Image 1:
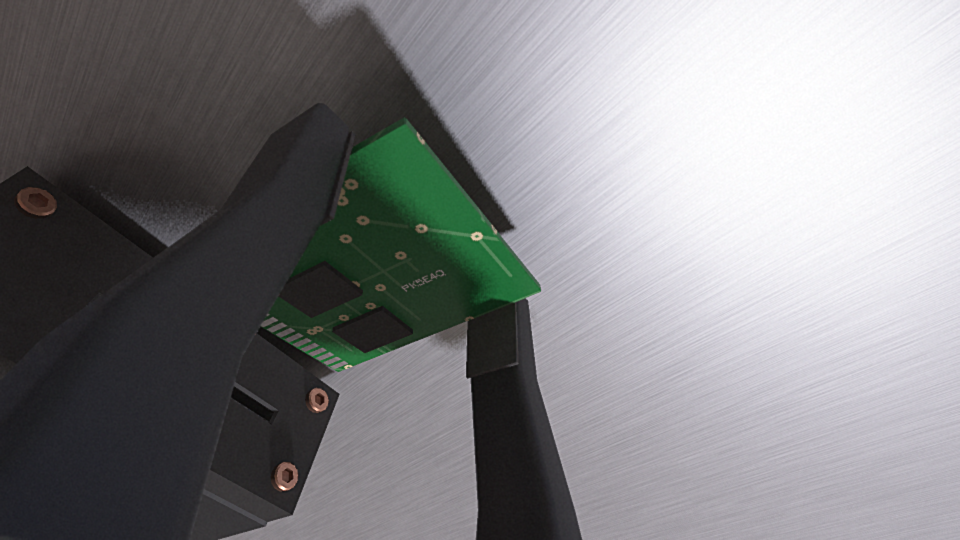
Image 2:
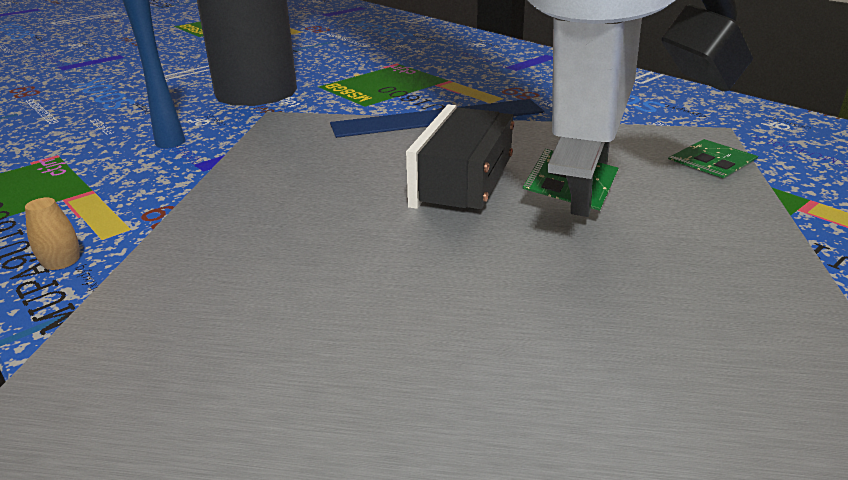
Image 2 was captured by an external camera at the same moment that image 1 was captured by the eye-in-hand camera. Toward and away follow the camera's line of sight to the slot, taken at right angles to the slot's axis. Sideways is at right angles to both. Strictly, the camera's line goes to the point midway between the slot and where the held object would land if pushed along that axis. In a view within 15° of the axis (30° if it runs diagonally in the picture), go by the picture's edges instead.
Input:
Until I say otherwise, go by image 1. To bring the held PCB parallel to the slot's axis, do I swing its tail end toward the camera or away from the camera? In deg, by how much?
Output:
toward, 8°

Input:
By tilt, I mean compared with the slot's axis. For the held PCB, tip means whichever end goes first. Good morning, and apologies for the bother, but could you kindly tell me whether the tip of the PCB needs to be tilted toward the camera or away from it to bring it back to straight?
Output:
Away

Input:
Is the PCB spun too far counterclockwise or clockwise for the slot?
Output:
Counterclockwise

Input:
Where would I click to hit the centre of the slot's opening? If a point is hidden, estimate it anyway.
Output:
(192, 363)

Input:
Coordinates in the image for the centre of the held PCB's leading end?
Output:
(261, 323)

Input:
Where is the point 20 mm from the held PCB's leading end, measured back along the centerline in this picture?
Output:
(349, 282)

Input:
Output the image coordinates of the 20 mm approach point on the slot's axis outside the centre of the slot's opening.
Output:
(251, 329)

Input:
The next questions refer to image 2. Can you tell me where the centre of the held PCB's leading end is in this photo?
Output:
(534, 168)

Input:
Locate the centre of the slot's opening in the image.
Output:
(496, 163)

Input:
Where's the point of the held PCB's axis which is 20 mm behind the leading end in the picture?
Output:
(566, 176)

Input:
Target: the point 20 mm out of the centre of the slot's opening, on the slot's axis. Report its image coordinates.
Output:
(529, 167)

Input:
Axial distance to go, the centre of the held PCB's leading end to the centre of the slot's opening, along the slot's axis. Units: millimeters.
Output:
23.0 mm

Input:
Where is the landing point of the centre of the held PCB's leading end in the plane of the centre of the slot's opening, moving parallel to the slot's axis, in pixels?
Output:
(496, 163)

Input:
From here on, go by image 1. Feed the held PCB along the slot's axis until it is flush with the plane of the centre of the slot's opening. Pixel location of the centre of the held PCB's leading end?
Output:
(192, 364)
